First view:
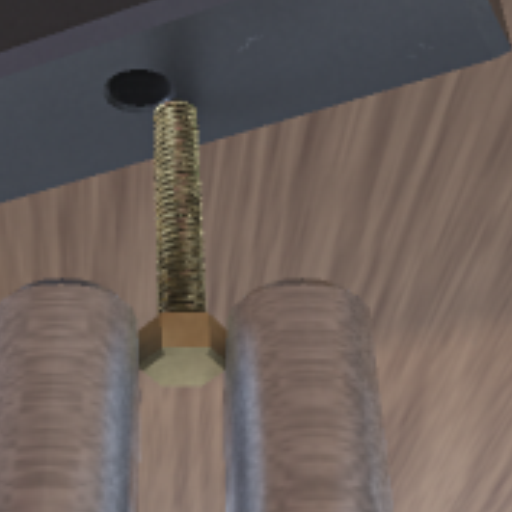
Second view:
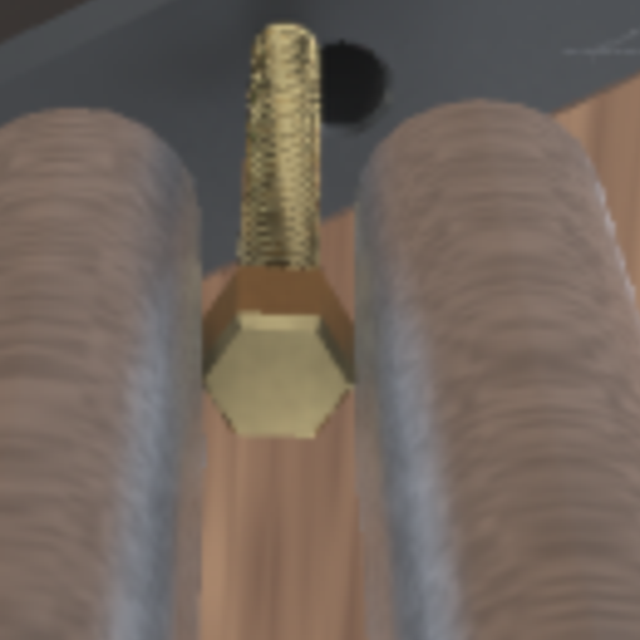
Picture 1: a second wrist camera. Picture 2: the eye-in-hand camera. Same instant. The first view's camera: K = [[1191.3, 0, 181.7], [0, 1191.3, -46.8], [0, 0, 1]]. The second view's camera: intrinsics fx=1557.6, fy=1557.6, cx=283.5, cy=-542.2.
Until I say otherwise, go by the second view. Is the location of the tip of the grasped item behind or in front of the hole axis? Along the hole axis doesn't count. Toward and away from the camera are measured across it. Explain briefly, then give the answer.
The second view: tip at (284, 51), hole at (339, 89)
The first view: tip at (175, 112), hole at (139, 92)
Let g be the gap along the axis, d the offset away from the second view's camera, and s the offset to the right in the second view
s ≈ -3.1 mm
In the second view it looks -2.3 mm out along the axis: 0.57 g + 0.82 d + 0.02 s = -2.3
In the first view it looks 1.7 mm out along the axis: 0.8 g - 0.6 d + 0.05 s = 1.7
Solving: g = 0.2 mm, d = -2.9 mm
=> in front
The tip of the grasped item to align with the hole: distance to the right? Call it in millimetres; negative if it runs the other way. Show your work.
Tip at (284, 51), hole at (339, 89)
Gap along the axis ≈ 0.2 mm
Pushed straight in, it lands at (284, 49)
Its miss has a component of 52.5 px to the left
Scale that way ≈ 17.11 px/mm
Offset = 52.5 / 17.11 = 3.1 mm
=> 3.1
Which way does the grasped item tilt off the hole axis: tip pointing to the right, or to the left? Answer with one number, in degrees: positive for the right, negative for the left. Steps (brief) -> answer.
Tip at (284, 51)
20 mm back along its center line: (278, 311)
If it were straight, that would be at (291, 311)
The difference has a component of 13.5 px to the left
At about 21.93 px/mm, that's 13.5 / 21.93 = 0.6 mm
Its back end leans asin(0.6 / 20) = 2° that way, so its tip points to the right
=> 2
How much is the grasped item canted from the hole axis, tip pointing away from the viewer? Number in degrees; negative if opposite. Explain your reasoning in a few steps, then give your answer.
If it were straight, the grasped item would be seen about 34° from end-on
It's seen about 34° from end-on
Its back end leans 34 - 34 = 0°
=> 0
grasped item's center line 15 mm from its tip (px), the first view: (180, 262)
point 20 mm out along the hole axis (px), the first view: (132, 301)
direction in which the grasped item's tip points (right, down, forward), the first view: [-0.03, -0.72, 0.69]
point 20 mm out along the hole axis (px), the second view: (361, 356)
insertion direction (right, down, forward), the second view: [-0.02, -0.22, 0.97]
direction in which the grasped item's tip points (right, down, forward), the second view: [0.02, -0.22, 0.97]
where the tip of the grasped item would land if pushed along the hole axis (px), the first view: (175, 110)
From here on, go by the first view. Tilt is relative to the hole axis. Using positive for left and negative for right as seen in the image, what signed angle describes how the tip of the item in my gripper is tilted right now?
2°
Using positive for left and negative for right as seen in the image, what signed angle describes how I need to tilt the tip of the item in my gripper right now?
-2°
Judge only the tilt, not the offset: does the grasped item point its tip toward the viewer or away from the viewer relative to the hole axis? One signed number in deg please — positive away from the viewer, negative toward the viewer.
0
